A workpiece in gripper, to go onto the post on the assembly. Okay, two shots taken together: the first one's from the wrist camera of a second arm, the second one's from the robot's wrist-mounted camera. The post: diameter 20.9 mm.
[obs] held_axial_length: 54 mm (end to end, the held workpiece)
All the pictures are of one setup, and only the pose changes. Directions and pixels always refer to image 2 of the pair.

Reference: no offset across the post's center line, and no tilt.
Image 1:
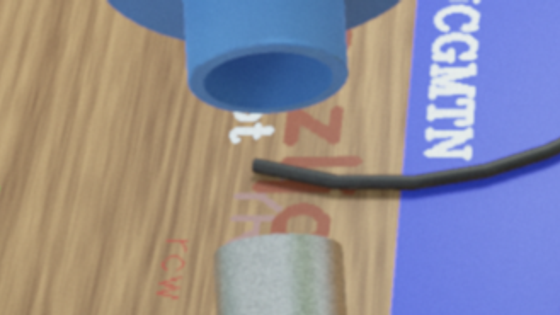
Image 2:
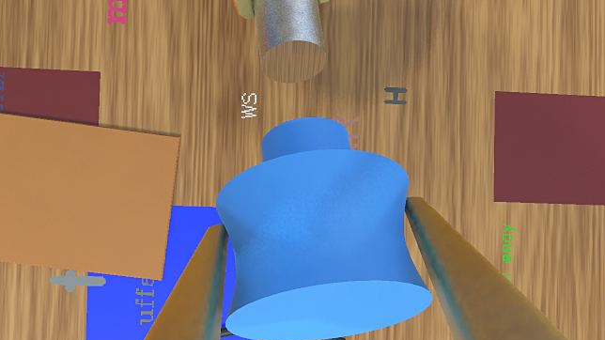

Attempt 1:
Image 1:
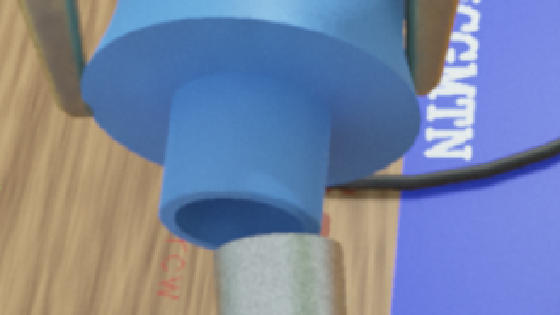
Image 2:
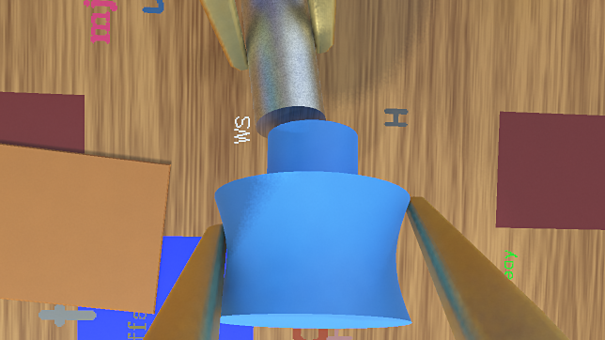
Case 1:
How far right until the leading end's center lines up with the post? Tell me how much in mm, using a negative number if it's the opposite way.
-5.9

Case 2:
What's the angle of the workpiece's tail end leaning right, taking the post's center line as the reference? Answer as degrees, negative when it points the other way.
-8

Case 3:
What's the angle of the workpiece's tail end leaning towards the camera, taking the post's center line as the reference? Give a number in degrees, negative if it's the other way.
-6
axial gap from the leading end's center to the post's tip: 4.9 mm

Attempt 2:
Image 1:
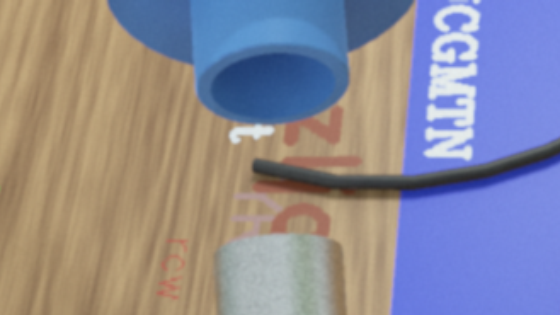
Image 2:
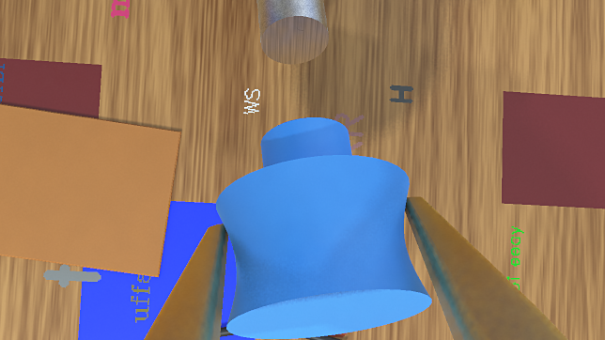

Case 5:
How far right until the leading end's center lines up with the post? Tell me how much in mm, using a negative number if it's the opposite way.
0.7

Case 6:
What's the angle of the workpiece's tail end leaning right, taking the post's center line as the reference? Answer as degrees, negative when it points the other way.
1

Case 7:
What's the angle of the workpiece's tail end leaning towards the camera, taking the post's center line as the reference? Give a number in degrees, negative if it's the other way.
-6
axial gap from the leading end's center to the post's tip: 30.9 mm

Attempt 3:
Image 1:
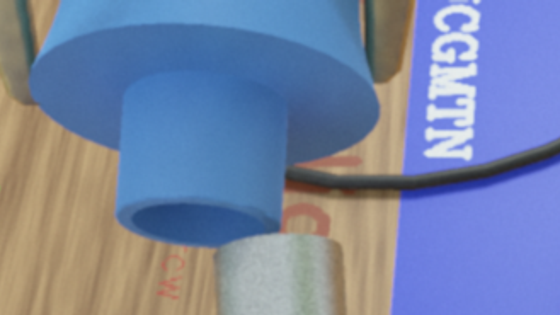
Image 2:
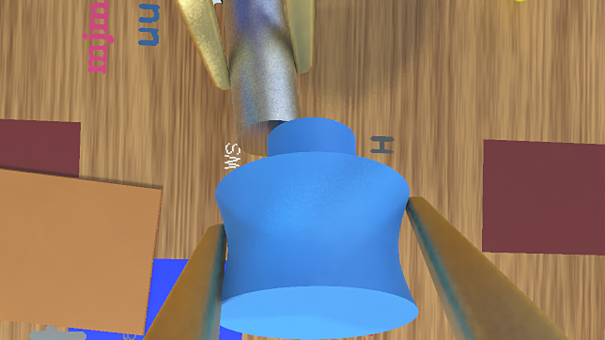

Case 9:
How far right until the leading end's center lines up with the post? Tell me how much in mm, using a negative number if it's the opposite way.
-12.3

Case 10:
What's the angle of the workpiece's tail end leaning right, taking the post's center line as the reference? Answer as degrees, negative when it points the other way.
-6

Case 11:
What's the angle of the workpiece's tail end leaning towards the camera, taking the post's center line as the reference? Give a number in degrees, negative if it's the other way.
0
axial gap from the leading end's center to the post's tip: 4.5 mm

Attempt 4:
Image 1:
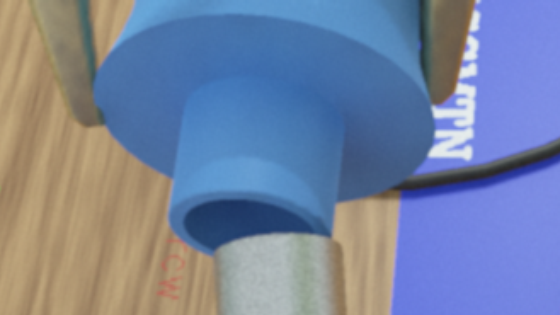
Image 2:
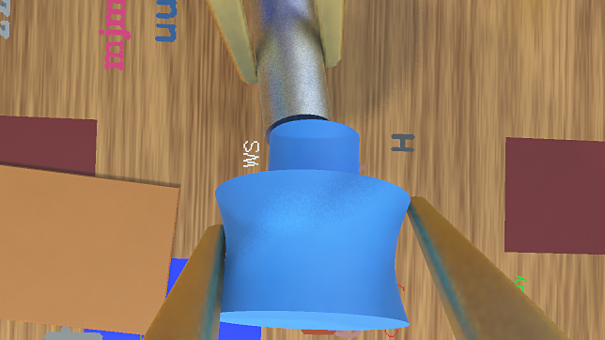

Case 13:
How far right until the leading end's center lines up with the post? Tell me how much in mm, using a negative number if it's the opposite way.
-4.4

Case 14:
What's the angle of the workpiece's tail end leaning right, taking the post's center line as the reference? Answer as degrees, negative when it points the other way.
-10

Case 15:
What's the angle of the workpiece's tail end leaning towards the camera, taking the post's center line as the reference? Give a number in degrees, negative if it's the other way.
-9
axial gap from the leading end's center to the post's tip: 3.1 mm

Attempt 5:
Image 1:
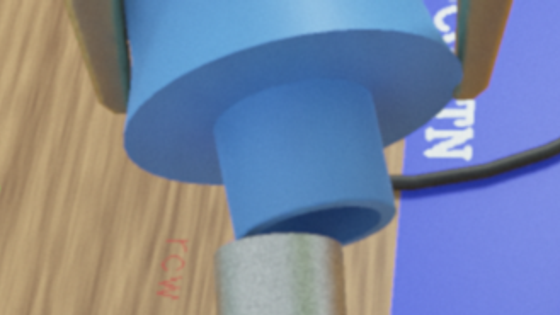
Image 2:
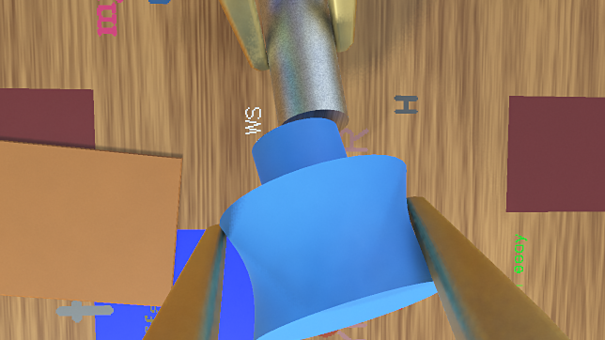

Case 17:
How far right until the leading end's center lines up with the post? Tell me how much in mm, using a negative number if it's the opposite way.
6.4

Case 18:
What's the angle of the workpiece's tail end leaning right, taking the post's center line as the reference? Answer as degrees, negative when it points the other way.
8
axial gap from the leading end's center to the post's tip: 3.3 mm
